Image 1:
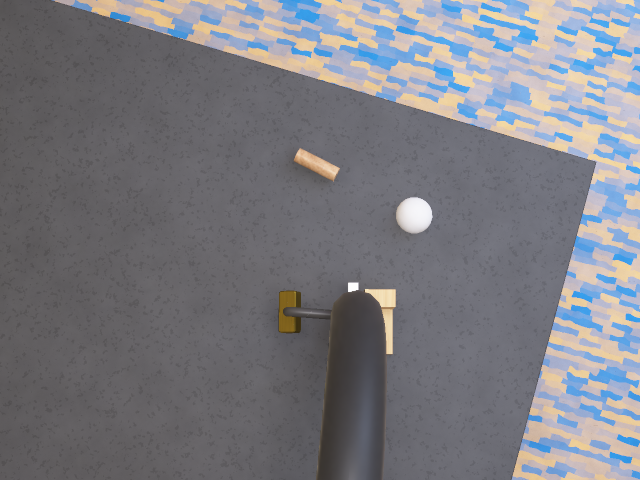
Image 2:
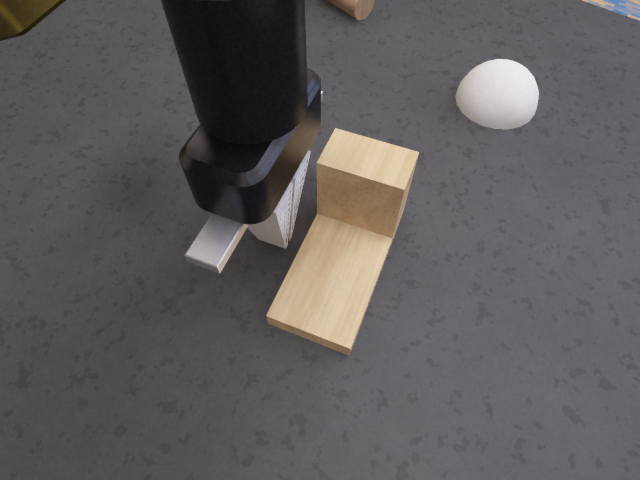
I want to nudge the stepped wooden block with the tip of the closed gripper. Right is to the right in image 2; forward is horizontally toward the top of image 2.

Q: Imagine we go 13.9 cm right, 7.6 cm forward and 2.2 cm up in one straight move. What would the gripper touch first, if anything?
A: The stepped wooden block
